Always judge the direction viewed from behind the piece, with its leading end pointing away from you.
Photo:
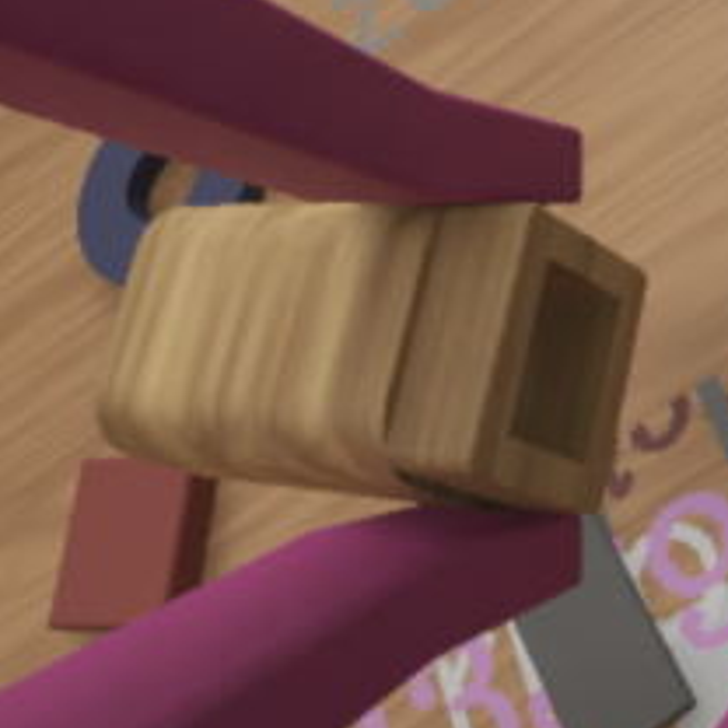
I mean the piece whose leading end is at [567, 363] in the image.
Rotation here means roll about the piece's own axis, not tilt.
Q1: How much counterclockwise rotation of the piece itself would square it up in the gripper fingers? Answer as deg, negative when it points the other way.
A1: -20

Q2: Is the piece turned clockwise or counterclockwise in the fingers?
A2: Counterclockwise
